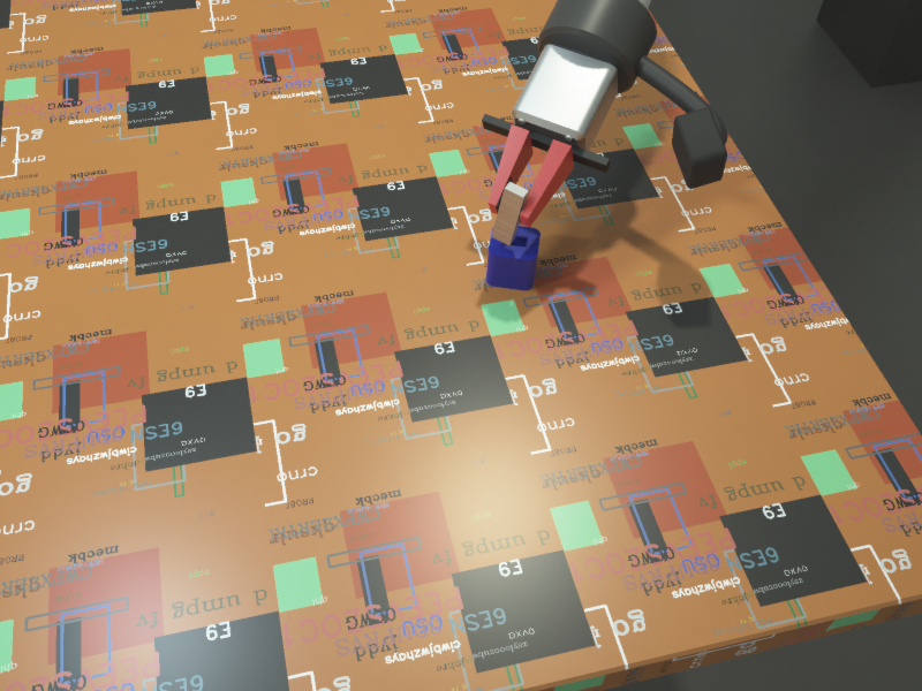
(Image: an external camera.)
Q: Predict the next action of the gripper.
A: Swing the held piece's tail end 8° to the left, pivoting on its bottom. Twist it 19° anticlockwise, as seen from its tail end. Move the held piece 9 mm to the right and 8 mm away from the viewer. Then push it straight in.

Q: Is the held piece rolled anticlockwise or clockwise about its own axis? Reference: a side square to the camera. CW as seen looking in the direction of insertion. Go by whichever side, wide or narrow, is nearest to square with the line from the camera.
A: Clockwise
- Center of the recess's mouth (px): (515, 240)
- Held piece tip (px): (502, 238)
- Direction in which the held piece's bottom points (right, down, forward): [-0.17, 0.60, 0.78]
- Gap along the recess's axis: 9 mm
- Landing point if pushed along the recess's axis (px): (501, 247)
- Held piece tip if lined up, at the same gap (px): (516, 231)
